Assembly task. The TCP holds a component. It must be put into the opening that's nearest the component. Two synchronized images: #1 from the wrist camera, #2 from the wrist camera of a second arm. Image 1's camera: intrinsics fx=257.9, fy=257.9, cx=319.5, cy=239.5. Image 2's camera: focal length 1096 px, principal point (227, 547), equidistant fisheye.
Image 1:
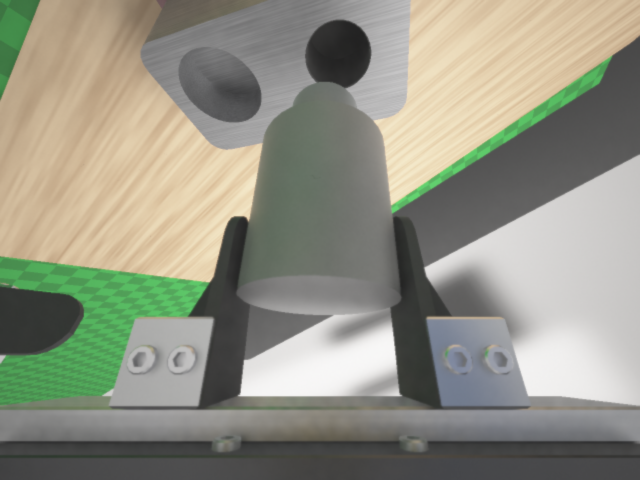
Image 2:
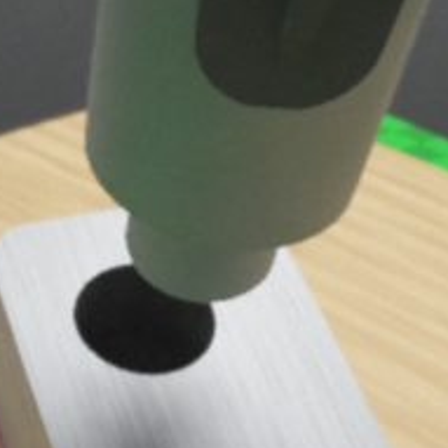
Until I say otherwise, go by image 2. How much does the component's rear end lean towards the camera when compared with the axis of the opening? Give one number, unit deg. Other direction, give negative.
1

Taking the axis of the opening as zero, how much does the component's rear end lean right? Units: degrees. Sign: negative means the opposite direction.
-1

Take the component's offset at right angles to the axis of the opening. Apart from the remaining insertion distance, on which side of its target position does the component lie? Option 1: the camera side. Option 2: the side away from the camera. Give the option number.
1

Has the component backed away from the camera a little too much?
No
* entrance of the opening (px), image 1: (337, 58)
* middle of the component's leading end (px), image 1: (324, 112)
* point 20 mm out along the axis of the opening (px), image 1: (338, 88)
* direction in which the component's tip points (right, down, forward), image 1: [0.03, -0.90, 0.44]
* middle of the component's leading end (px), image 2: (199, 247)
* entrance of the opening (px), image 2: (145, 317)
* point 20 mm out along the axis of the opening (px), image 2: (159, 249)
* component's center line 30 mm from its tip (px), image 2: (229, 123)
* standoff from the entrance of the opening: 2.71 cm
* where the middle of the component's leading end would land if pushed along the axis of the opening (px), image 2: (175, 339)
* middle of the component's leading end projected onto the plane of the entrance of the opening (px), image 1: (325, 71)

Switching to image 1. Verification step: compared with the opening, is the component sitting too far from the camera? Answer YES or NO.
YES

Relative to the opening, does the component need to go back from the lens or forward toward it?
Forward toward the lens, 5.5 mm.
